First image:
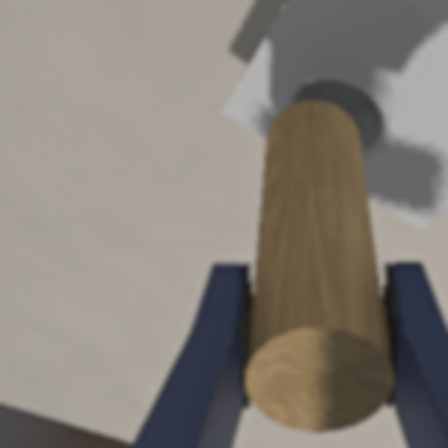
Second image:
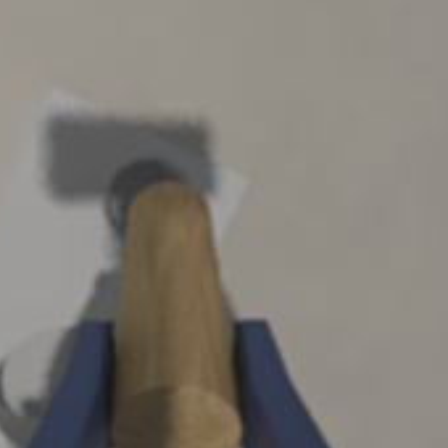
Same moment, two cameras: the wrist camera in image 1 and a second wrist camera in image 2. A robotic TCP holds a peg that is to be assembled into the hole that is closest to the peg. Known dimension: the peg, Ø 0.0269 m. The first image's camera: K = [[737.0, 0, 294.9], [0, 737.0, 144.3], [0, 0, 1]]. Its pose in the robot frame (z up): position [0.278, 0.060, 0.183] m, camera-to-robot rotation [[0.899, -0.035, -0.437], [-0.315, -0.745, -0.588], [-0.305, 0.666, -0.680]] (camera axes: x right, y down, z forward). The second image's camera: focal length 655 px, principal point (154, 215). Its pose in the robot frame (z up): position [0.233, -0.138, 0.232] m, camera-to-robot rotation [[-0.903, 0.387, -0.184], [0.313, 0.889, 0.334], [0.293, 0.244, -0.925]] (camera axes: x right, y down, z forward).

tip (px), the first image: (312, 142)
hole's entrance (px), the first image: (335, 122)
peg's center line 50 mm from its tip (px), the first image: (315, 250)
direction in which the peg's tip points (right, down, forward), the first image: [0.01, -0.49, 0.87]
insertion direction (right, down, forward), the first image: [0.30, -0.67, 0.68]
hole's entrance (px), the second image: (148, 202)
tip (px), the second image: (169, 218)
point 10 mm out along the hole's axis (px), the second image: (157, 209)
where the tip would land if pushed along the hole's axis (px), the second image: (157, 209)
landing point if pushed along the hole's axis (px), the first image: (325, 114)

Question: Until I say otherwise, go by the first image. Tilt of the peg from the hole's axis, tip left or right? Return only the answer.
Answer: left

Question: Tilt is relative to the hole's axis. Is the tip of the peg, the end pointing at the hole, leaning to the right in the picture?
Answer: No

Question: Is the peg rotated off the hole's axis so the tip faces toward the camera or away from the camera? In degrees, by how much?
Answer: away, 19°
